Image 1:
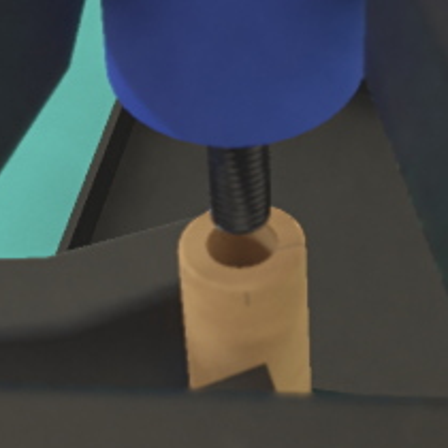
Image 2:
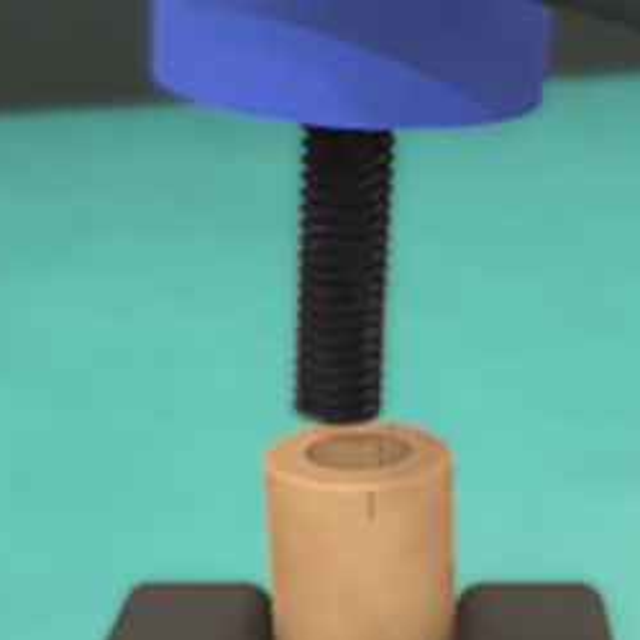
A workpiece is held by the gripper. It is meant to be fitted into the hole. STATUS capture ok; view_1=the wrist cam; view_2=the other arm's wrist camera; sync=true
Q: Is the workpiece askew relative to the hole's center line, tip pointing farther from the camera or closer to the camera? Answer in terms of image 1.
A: Farther

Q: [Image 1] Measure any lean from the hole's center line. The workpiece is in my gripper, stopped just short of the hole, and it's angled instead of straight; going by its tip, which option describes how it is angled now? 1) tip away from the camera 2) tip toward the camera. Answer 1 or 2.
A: 1

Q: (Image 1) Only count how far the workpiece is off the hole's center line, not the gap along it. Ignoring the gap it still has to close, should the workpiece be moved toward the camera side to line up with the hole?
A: Yes

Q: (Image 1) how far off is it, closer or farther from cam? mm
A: farther, 1.3 mm

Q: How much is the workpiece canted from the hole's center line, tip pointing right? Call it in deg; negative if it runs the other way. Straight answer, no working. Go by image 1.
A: -1
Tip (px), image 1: [240, 213]
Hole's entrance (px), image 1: [241, 242]
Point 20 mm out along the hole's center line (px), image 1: [231, 75]
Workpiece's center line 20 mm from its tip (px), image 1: [236, 55]
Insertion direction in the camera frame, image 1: [0.00, 0.83, 0.56]
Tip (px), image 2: [337, 411]
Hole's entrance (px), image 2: [358, 451]
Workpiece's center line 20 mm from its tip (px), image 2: [350, 86]
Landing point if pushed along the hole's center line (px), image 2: [338, 449]
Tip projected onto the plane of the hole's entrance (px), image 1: [241, 233]

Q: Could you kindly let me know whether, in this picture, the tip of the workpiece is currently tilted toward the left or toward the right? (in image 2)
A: The tip is tilted toward the left.

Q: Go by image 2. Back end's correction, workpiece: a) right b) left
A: b
